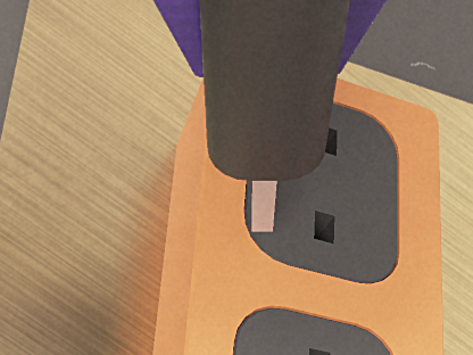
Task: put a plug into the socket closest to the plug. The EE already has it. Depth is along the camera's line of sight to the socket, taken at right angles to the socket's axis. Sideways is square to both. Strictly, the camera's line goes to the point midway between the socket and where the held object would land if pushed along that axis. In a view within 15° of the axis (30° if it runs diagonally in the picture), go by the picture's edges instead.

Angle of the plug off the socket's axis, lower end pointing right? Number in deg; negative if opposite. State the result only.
18

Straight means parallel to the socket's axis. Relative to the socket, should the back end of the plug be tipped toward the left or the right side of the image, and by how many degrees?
Toward the right side, 18 degrees

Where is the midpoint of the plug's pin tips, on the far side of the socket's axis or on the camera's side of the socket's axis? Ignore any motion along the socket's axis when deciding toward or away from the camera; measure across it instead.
Camera's side

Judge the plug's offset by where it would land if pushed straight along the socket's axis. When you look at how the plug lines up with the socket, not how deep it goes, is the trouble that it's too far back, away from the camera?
No

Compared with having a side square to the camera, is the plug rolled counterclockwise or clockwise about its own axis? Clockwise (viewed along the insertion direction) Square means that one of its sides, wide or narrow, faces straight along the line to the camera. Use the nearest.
Counterclockwise

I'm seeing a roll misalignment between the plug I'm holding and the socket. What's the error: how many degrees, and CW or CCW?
4° CCW

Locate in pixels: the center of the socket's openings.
[326, 182]

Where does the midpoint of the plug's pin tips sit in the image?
[261, 172]

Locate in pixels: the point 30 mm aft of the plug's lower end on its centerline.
[268, 44]

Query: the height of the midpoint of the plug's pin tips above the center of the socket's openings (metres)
0.0035 m

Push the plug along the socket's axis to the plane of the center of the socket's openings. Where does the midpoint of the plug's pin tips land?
[255, 183]

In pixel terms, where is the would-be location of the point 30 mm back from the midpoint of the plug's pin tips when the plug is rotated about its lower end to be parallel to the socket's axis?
[329, 59]

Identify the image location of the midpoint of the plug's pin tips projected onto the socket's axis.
[333, 172]
